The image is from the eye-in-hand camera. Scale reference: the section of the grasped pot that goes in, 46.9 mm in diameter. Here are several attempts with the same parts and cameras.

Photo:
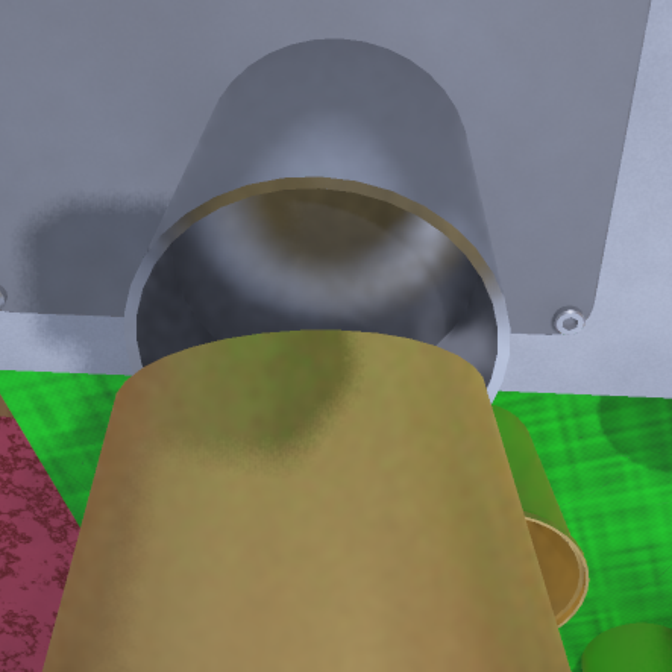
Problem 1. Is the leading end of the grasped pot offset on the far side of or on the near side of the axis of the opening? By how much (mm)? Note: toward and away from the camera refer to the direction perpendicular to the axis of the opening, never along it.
Near side, 1 mm

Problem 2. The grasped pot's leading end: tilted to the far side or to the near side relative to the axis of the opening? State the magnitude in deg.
Near side, 26°

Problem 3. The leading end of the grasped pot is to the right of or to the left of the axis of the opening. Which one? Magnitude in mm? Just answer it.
Left, 1 mm

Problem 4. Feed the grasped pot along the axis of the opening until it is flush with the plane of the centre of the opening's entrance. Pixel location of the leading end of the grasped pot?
(311, 341)

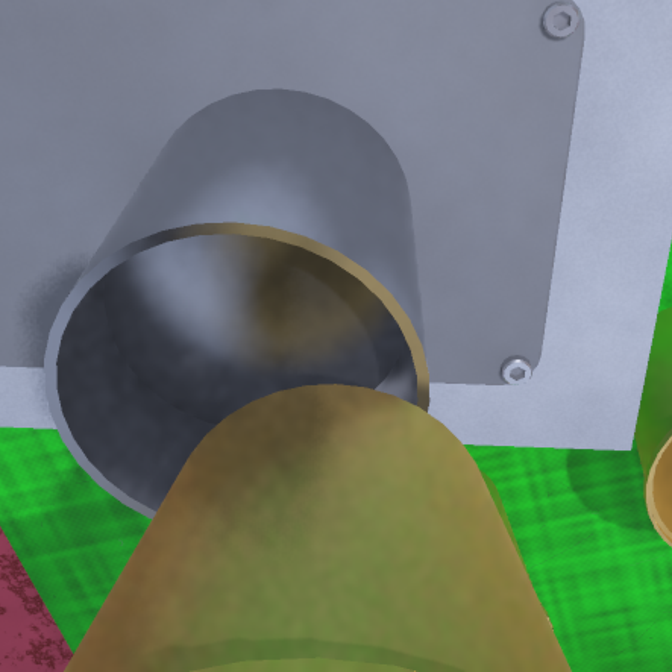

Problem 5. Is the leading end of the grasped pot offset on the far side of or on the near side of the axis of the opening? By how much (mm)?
Far side, 17 mm

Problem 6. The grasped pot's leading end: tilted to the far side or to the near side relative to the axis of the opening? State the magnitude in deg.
Far side, 8°

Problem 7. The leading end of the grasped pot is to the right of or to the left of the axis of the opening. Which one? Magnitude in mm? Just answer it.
Right, 16 mm

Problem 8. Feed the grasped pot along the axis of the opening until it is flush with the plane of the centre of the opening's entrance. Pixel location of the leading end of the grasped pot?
(332, 499)

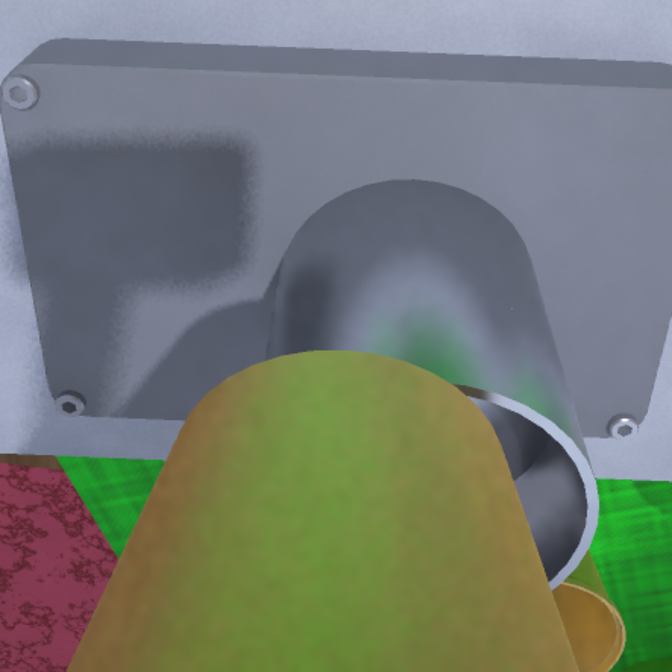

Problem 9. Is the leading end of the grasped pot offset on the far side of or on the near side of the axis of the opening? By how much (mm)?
Near side, 14 mm

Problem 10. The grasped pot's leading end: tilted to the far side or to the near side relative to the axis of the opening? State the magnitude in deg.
0°

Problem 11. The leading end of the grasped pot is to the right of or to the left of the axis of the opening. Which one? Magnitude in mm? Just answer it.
Left, 12 mm

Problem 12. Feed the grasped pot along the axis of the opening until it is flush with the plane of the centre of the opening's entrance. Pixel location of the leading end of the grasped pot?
(340, 452)

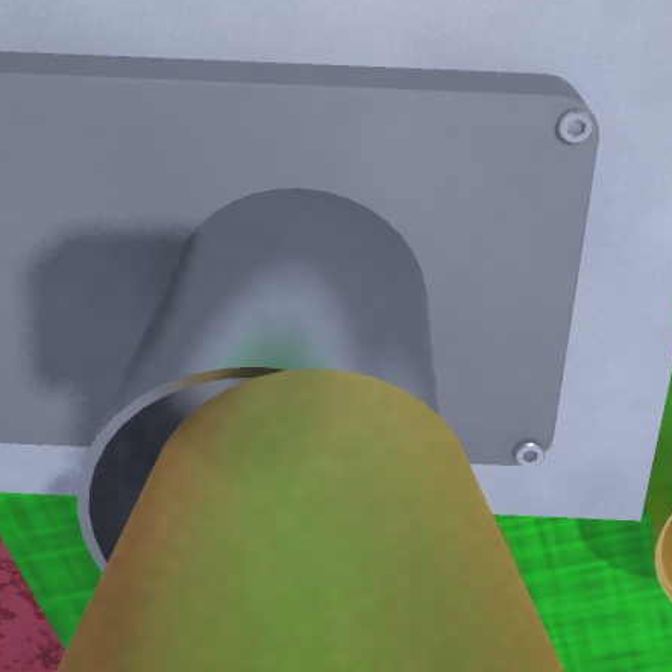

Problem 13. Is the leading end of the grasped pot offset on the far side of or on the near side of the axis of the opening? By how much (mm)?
Near side, 6 mm

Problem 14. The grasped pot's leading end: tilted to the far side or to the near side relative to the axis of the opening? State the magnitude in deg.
Far side, 4°

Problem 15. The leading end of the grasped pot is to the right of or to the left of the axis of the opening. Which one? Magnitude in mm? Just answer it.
Right, 7 mm

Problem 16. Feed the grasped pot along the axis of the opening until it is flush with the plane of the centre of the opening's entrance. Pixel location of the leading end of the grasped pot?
(313, 496)

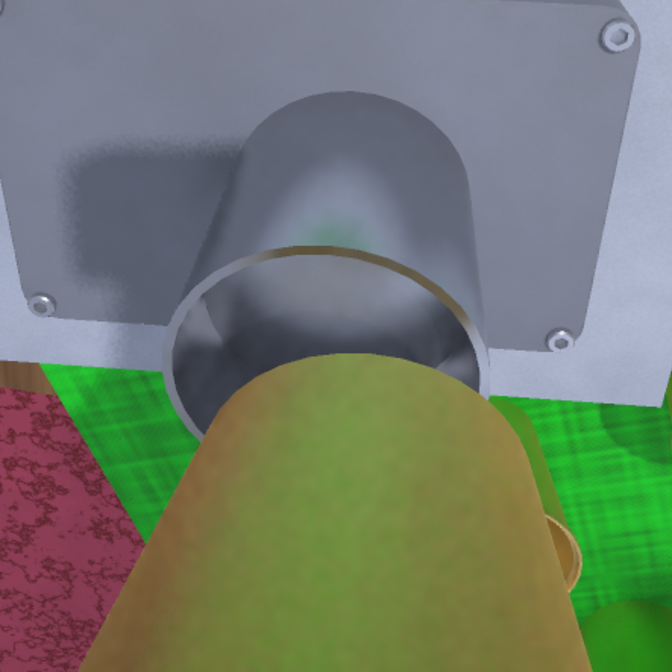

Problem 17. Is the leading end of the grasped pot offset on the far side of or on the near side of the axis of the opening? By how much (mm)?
Near side, 3 mm

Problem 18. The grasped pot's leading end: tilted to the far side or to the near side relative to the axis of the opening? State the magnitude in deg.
Far side, 2°

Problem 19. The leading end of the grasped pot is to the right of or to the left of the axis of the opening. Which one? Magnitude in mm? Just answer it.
Right, 8 mm

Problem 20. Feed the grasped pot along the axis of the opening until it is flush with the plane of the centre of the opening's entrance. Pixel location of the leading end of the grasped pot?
(371, 372)

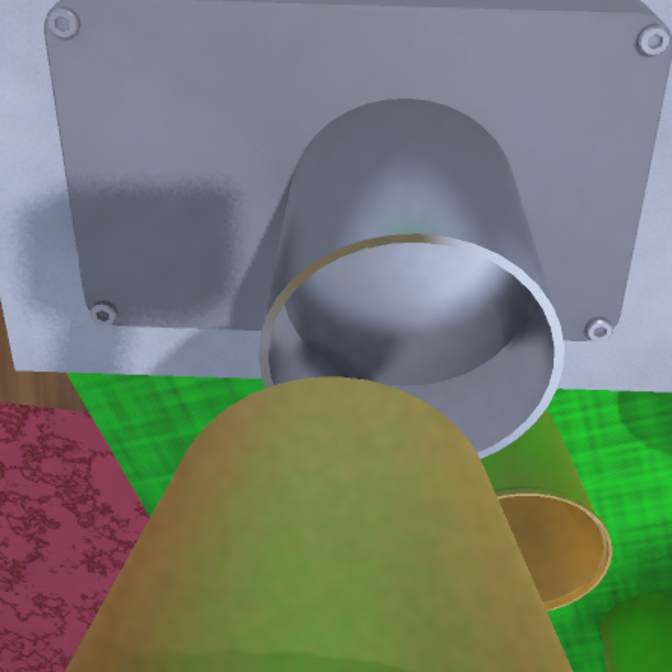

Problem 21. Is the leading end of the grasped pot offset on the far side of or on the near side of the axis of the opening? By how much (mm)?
0 mm

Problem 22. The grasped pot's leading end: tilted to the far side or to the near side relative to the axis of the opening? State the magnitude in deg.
Far side, 11°

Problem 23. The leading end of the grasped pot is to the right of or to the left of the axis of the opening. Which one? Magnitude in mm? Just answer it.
Left, 13 mm

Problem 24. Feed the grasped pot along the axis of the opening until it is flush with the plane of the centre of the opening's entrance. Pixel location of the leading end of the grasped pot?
(341, 361)
